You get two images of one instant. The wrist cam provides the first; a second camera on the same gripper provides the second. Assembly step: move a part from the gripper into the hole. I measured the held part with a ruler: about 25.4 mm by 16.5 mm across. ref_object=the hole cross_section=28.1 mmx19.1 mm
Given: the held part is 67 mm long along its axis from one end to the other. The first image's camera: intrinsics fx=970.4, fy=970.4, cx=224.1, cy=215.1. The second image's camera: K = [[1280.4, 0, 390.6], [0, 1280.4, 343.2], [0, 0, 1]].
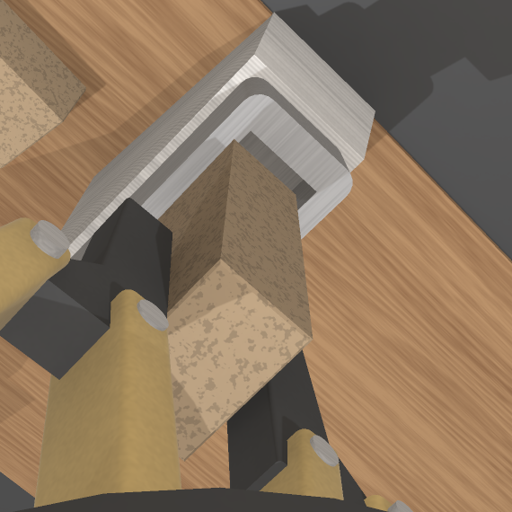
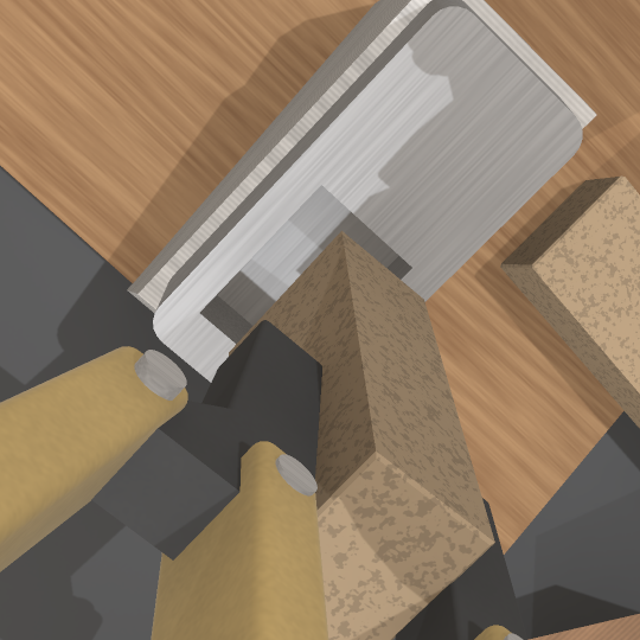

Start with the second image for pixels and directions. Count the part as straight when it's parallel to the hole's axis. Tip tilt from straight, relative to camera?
2.6° toward the camera.
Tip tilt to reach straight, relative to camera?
2.6° away from the camera.
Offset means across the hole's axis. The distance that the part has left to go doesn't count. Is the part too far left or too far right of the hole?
right
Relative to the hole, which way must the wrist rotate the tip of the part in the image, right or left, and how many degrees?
Right, 3.8 degrees
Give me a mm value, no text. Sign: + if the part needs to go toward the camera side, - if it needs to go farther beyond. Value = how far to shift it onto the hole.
2.2
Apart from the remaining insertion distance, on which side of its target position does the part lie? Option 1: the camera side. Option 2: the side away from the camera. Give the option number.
2
